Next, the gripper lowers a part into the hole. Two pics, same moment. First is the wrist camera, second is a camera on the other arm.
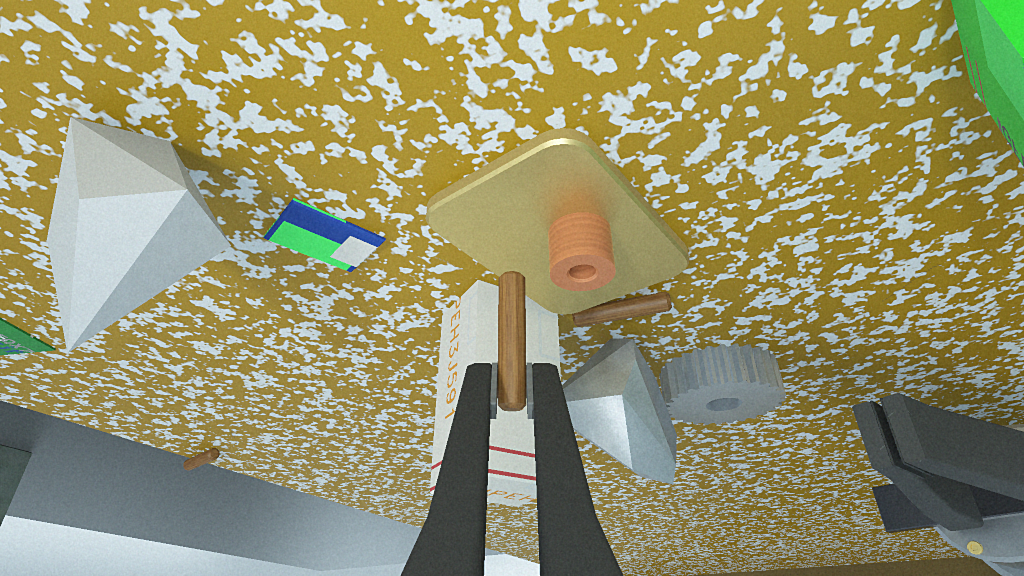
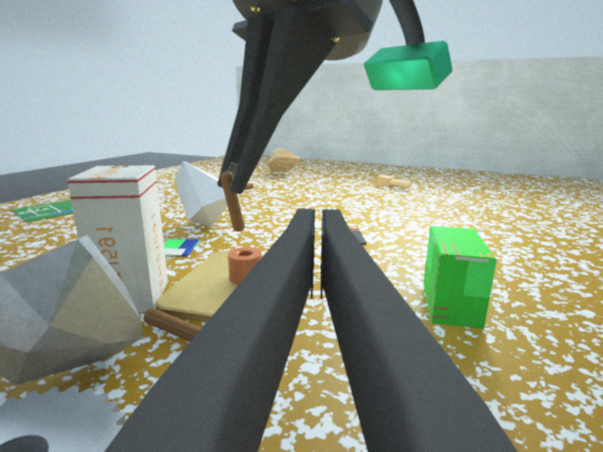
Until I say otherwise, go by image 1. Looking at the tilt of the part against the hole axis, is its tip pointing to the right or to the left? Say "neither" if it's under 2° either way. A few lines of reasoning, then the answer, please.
Tip at x=511, y=274
30 mm back along its center line: x=511, y=386
If it were straight, that would be at x=512, y=378
The difference has a component of 2.0 px to the left
At about 4.1 px/mm, that's 2.0 / 4.1 = 0.5 mm
Its back end leans asin(0.5 / 30) = 1° that way, so its tip points to the right
So: neither
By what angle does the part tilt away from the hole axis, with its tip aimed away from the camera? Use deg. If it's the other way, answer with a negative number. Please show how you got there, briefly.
Tip at x=511, y=274
30 mm back along its center line: x=511, y=386
If it were straight, that would be at x=512, y=378
The difference has a component of 10.0 px further from the camera
At about 1.7 px/mm, that's 10.0 / 1.7 = 5.9 mm
Its back end leans asin(5.9 / 30) = 11° that way, so its tip points nearer to the camera
So: -11
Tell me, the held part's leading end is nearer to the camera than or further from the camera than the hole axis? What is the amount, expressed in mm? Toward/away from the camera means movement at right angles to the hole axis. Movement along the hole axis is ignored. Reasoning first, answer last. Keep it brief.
Image 1: tip at x=511, y=274, hole at x=582, y=273
Image 2: tip at x=239, y=230, hole at x=244, y=253
Let g be the gap along the axis, d the offset away from image 1's camera, and s the offset to the right in image 1
s ≈ -19.3 mm
In image 1 it looks -1.2 mm out along the axis: 0.83 g + 0.55 d + 0.04 s = -1.2
In image 2 it looks -2.5 mm across the axis (right is positive): -0.83 d + 0.56 s = -2.5
Solving: g = 6.1 mm, d = -10.0 mm
So: Nearer, 10.0 mm
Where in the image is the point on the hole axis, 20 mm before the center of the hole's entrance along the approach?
x=587, y=336
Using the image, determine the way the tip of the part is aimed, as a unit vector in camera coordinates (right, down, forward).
[0.00, -0.93, 0.36]
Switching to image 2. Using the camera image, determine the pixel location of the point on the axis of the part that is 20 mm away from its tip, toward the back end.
x=232, y=198
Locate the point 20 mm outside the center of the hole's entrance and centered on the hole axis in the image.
x=243, y=218
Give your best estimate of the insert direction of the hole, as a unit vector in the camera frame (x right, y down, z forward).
[-0.01, 0.95, 0.31]
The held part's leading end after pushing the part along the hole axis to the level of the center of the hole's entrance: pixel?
x=240, y=239
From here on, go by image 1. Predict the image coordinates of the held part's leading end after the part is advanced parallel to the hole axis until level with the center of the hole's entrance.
x=511, y=256
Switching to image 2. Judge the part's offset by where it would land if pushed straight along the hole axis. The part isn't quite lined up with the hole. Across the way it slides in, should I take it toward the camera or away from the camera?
toward
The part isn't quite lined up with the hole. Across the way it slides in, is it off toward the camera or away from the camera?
away
